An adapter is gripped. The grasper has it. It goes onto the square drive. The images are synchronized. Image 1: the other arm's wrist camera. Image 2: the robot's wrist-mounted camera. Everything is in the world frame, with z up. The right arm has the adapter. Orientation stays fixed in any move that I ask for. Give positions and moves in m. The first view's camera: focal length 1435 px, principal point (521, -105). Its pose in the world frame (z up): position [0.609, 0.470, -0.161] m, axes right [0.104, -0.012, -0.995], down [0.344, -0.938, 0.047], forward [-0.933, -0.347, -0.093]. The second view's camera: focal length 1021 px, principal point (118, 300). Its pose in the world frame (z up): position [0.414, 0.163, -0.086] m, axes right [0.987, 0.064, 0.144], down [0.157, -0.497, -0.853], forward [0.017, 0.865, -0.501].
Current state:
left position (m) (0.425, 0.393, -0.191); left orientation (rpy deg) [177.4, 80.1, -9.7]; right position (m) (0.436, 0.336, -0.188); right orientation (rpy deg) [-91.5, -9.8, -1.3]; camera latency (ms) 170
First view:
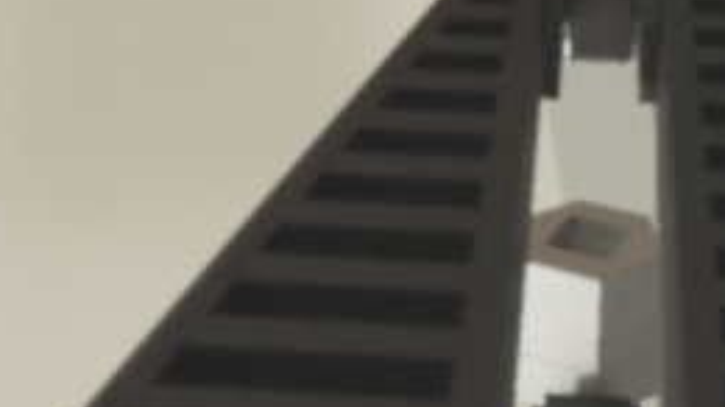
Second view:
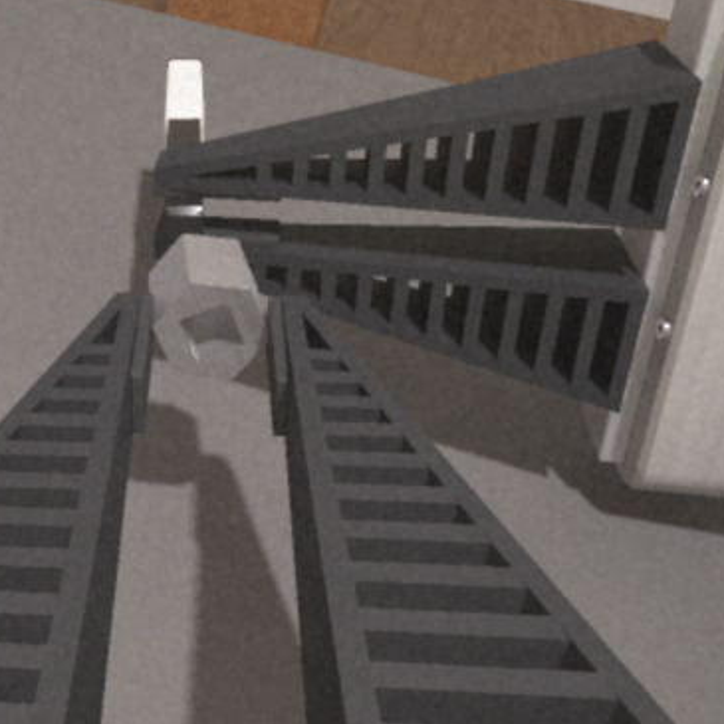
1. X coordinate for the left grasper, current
0.425
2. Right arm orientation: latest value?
[-91.5, -9.8, -1.3]
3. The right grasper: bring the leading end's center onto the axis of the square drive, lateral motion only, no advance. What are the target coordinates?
(0.432, 0.336, -0.189)
